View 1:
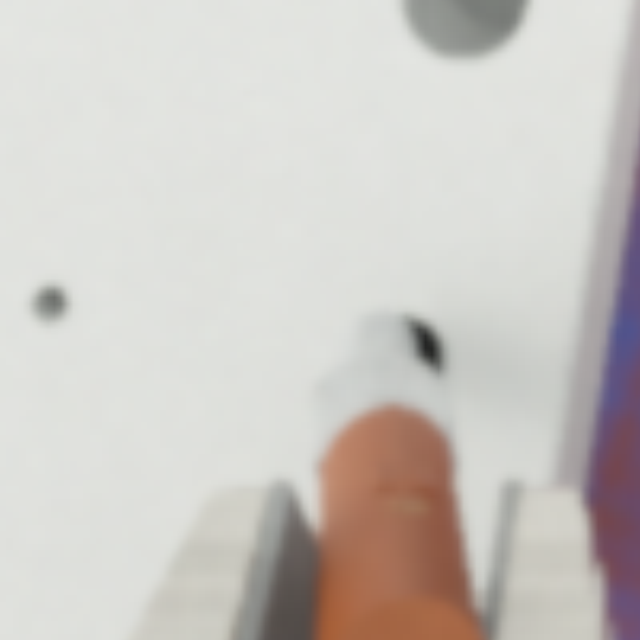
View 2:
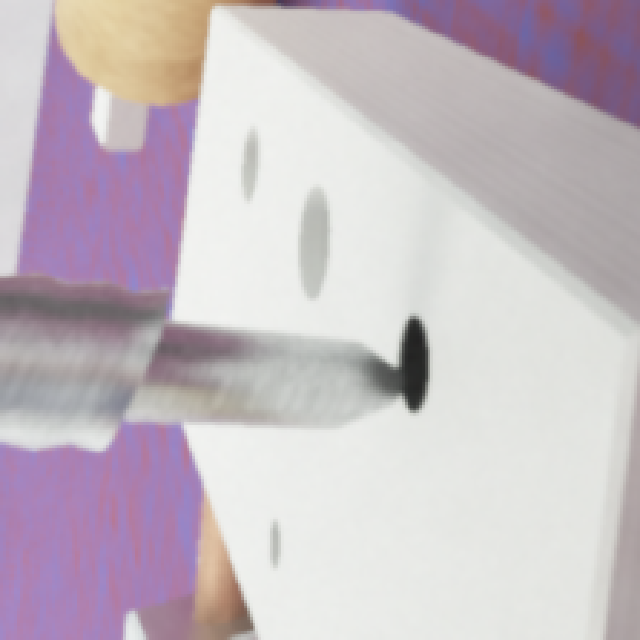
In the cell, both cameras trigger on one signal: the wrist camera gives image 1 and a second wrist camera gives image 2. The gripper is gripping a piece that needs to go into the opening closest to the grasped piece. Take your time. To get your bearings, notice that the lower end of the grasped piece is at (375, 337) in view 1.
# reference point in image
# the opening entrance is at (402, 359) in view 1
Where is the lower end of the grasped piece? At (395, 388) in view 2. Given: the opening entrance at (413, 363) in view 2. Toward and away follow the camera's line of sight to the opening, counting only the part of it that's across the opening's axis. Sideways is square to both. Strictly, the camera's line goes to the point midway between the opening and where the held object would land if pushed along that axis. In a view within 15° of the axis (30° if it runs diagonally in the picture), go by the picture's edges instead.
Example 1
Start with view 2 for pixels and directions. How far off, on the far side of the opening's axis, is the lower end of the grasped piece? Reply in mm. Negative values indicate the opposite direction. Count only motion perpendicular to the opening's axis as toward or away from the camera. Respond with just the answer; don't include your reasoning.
+2.0
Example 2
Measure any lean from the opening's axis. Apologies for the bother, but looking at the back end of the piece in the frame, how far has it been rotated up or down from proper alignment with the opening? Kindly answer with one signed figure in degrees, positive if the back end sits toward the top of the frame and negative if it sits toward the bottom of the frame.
+15°
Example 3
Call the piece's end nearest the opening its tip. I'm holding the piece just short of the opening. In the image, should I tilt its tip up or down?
Up
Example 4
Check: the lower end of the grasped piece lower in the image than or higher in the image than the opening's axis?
Lower
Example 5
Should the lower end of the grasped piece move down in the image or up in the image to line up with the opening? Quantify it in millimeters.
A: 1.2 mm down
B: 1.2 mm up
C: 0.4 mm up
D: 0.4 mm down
B
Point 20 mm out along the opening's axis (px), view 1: (318, 469)
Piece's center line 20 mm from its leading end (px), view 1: (383, 434)
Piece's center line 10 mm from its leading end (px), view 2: (214, 374)
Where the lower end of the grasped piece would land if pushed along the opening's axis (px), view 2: (402, 387)
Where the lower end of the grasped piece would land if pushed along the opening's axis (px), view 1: (376, 335)
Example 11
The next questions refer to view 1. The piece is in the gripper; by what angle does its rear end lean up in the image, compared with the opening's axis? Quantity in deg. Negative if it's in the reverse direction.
+1
